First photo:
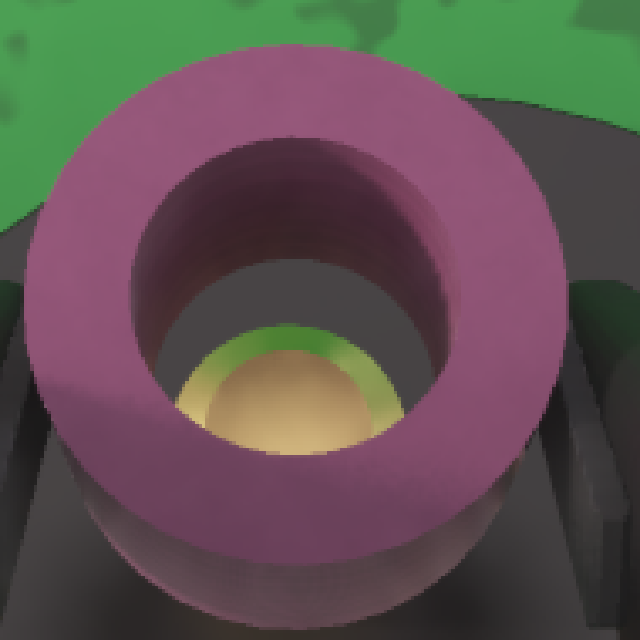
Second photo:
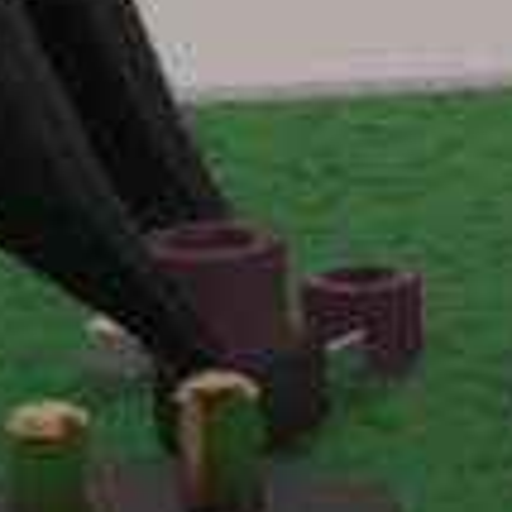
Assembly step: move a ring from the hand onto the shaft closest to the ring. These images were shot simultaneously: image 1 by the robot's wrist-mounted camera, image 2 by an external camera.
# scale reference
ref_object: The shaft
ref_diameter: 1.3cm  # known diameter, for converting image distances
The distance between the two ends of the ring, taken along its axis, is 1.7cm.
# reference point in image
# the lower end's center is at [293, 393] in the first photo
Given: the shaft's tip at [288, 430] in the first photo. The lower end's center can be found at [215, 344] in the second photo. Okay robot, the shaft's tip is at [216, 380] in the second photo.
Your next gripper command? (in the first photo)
It's lined up and straight, so slide it straight on.
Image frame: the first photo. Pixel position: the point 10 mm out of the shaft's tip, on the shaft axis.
[287, 379]
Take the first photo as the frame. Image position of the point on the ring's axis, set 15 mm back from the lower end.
[295, 304]
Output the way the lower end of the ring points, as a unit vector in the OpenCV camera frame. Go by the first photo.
[-0.01, 0.39, 0.92]
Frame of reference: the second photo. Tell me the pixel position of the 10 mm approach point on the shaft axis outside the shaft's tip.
[212, 320]
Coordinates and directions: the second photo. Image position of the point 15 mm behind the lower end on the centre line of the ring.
[209, 252]
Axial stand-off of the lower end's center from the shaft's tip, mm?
6.1 mm
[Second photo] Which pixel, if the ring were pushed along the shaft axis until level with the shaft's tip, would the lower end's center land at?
[217, 381]
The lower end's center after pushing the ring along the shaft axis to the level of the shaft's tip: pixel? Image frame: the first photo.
[293, 424]
